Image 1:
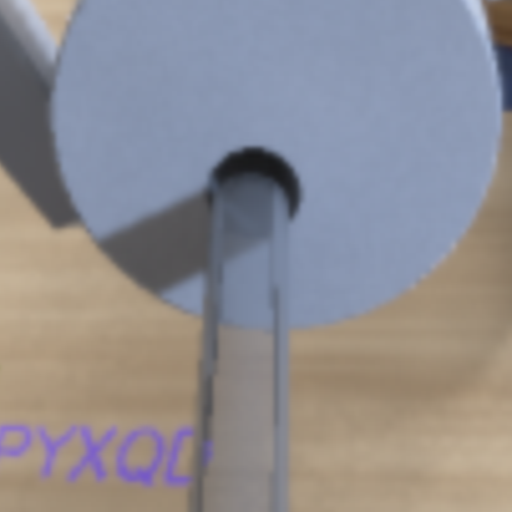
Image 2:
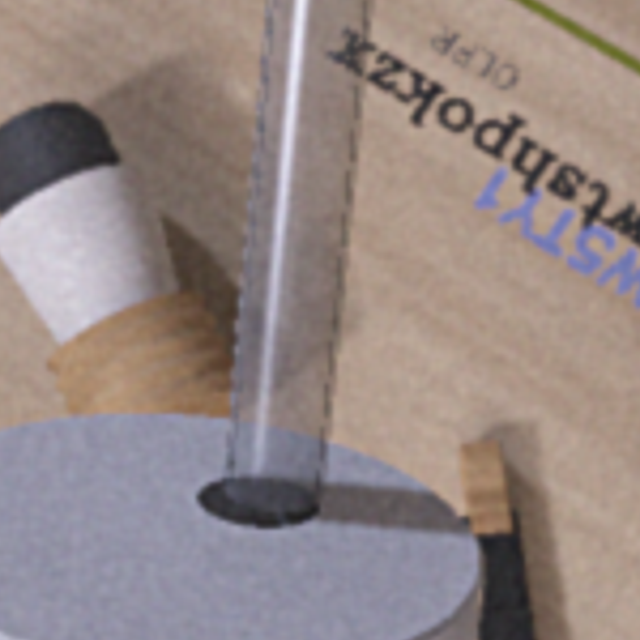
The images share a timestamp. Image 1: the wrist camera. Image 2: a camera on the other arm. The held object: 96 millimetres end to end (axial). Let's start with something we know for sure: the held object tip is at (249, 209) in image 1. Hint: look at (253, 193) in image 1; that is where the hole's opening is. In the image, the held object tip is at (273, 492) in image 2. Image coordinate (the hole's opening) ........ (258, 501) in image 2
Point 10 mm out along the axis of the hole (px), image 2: (271, 354)
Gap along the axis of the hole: 0 mm
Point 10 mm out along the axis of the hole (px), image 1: (250, 229)
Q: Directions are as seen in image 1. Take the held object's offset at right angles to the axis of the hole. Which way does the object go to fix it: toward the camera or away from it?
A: Toward the camera, 1 mm.
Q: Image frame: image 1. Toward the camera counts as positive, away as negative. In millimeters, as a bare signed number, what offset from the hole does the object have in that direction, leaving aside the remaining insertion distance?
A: -1
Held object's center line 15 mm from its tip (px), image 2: (294, 267)
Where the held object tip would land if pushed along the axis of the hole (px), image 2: (273, 496)
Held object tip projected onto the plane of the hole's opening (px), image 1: (250, 208)
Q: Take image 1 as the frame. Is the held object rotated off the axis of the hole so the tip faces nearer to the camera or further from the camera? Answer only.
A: Nearer
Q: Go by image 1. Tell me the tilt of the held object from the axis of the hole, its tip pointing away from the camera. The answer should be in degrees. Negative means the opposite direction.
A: -2
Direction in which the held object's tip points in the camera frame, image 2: [-0.07, 0.96, 0.29]
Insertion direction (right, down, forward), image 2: [-0.06, 0.94, 0.32]
